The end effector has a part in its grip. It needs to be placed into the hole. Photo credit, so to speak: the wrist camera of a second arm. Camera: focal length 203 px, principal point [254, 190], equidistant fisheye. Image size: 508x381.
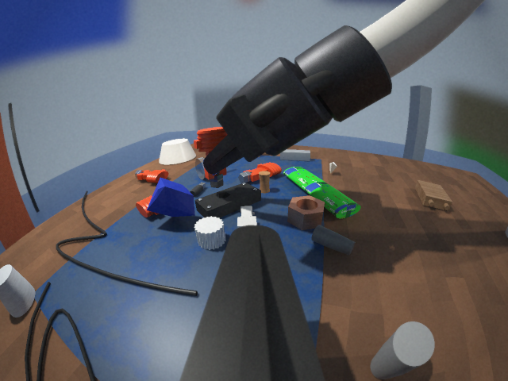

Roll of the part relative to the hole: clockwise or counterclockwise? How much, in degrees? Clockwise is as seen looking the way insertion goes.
Unclear from this view: probably between 20° clockwise and 17° counterclockwise. A closer look or another angle would help.

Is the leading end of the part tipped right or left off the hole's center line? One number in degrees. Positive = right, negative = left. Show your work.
Leading end at [216, 185]
50 mm back along its center line: [213, 147]
If it were straight, that would be at [212, 147]
The difference has a component of 1.2 px right
At about 0.83 px/mm, that's 1.2 / 0.83 = 1.4 mm
Its rear end leans asin(1.4 / 50) = 2° that way, so its leading end points left
Answer: -2

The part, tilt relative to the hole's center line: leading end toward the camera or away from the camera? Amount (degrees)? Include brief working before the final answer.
If it were straight, the part would be seen about 66° from end-on
It's seen about 65° from end-on
Its rear end leans 66 - 65 = 1° toward the camera, so its leading end points away from the camera
Answer: away, 1°

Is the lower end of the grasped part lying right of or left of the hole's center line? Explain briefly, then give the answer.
Leading end at [216, 185], hole at [223, 195]
Gap along the axis ≈ 11.9 mm
Pushed straight in, it lands at [217, 193]
Its miss has a component of 5.8 px left
Scale that way ≈ 0.77 px/mm
Offset = 5.8 / 0.77 = 7.5 mm
Answer: left
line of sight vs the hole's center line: 63°
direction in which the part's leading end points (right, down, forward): [0.00, 0.89, 0.45]
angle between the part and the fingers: 52°
